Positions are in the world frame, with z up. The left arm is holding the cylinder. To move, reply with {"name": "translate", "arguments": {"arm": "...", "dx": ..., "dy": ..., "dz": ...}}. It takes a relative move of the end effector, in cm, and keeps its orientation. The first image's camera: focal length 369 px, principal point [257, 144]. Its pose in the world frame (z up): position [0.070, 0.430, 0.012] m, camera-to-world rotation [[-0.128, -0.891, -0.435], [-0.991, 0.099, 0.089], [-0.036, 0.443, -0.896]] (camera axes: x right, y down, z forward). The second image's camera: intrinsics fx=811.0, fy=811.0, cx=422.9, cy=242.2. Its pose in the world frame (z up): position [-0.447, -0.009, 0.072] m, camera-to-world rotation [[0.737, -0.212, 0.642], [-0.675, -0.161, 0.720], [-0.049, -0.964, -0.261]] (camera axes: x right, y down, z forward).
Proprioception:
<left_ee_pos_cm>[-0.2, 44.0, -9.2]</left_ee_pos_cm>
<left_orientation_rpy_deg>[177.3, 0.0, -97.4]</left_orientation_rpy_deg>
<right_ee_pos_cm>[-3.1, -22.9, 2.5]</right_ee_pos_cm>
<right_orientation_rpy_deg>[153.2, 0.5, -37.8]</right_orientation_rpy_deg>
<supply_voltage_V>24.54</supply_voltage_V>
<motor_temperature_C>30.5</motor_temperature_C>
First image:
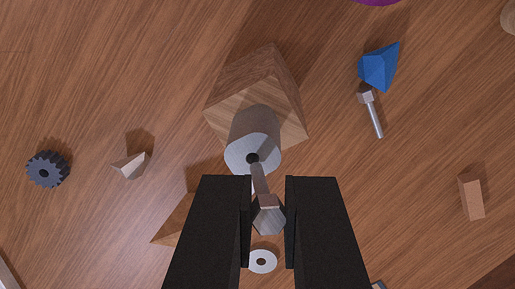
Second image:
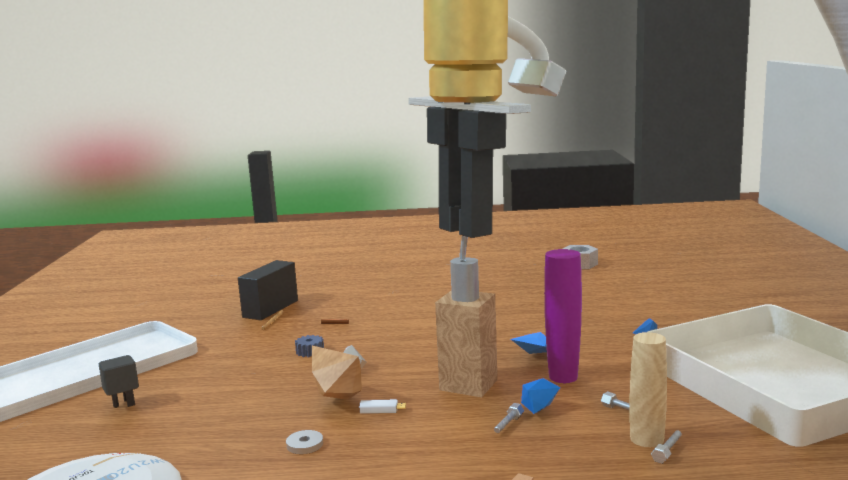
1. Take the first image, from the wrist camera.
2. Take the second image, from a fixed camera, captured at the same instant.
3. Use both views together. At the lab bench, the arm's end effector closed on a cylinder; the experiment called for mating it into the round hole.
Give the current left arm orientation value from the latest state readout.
[177.3, 0.0, -97.4]
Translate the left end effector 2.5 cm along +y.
{"name": "translate", "arguments": {"arm": "left", "dx": 0.0, "dy": 2.5, "dz": 0.0}}
